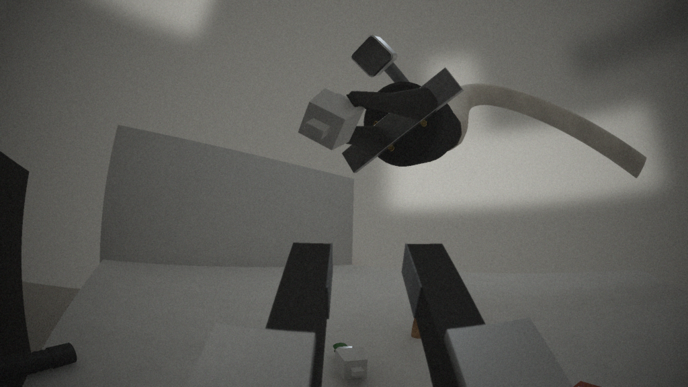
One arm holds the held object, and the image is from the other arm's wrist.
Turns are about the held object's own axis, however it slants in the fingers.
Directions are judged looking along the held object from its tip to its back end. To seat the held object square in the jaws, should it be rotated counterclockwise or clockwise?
Clockwise

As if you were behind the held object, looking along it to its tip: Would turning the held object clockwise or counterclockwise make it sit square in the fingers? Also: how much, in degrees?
Counterclockwise, 21.4°

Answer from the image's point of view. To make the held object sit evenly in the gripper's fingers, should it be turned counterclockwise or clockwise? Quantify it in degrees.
Clockwise, 21.4°

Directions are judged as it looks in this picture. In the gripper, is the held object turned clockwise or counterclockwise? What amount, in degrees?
Counterclockwise, 21.4°
